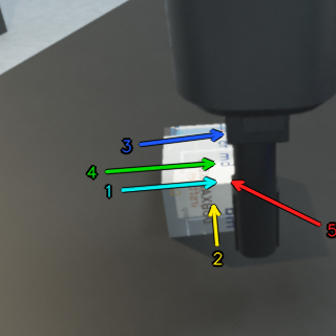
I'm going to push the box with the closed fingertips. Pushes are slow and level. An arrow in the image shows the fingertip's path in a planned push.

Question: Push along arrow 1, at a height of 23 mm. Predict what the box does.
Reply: It slides, and turns counterclockwise by about 25° (seen from above).
